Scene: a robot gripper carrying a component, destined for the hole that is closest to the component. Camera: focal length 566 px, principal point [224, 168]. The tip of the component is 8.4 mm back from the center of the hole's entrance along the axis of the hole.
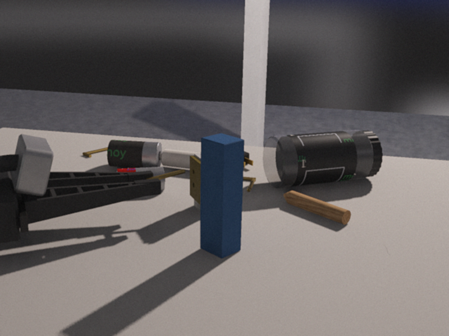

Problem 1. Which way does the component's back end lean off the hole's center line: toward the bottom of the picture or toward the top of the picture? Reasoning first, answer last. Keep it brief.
Tip at [184, 171]
30 mm back along its center line: [155, 178]
If it were straight, that would be at [155, 174]
The difference has a component of 4.1 px toward the bottom of the picture
At about 1.03 px/mm, that's 4.1 / 1.03 = 4.0 mm
Its back end leans asin(4.0 / 30) = 8° that way, so its tip points toward the top of the picture
Answer: down
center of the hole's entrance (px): [193, 171]
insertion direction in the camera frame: [0.92, -0.11, 0.39]
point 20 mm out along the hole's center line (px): [174, 173]
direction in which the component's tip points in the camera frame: [0.91, -0.24, 0.34]
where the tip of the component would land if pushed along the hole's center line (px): [192, 170]
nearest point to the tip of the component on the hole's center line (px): [185, 172]
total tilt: 8 deg
